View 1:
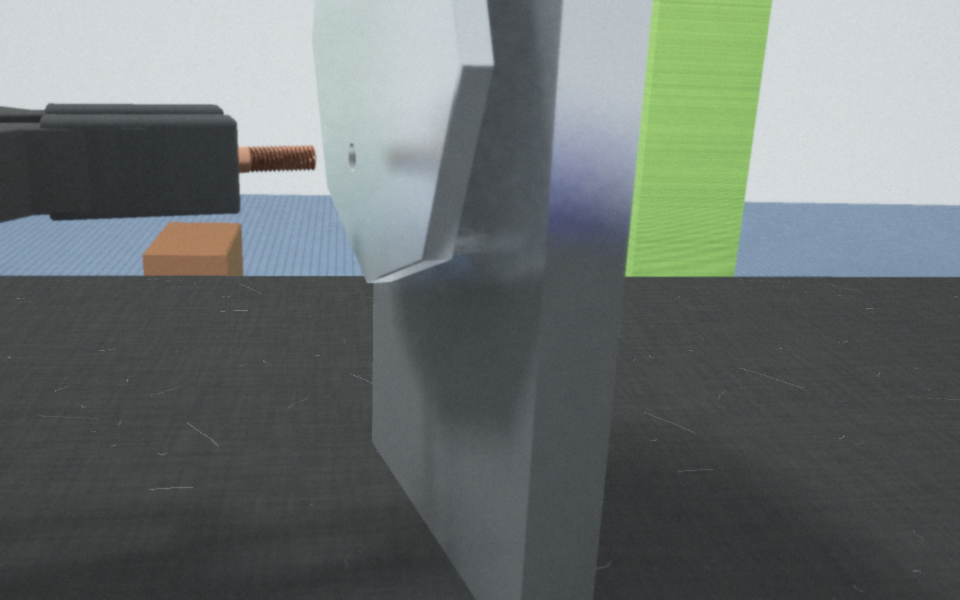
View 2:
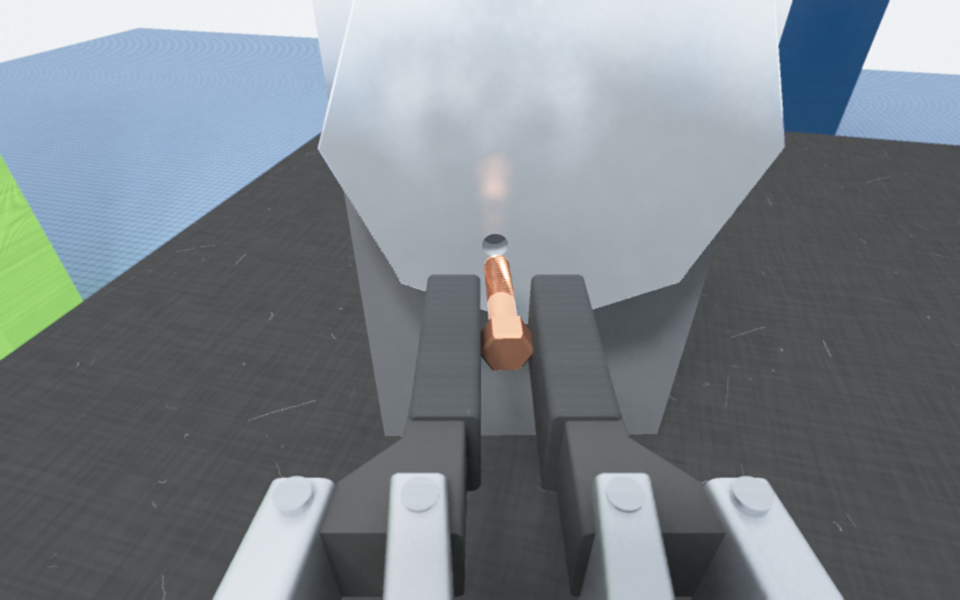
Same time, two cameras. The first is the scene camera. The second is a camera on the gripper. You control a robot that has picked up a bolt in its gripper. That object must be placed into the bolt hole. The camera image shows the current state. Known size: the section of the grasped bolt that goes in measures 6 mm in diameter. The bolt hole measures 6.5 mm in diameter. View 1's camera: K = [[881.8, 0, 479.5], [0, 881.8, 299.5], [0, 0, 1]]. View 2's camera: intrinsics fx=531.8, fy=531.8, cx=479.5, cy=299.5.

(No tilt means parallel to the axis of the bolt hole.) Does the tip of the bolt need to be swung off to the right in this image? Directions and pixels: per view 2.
Yes.

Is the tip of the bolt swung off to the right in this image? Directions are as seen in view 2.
No.
